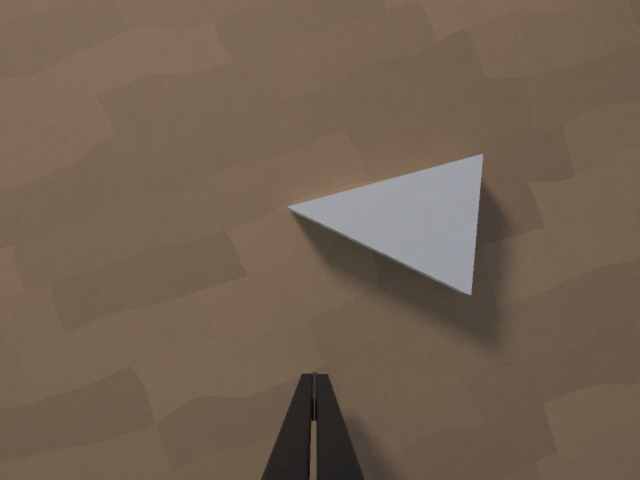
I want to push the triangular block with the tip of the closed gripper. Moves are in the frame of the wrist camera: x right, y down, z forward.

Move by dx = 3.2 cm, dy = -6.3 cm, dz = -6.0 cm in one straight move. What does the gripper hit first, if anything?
Nothing
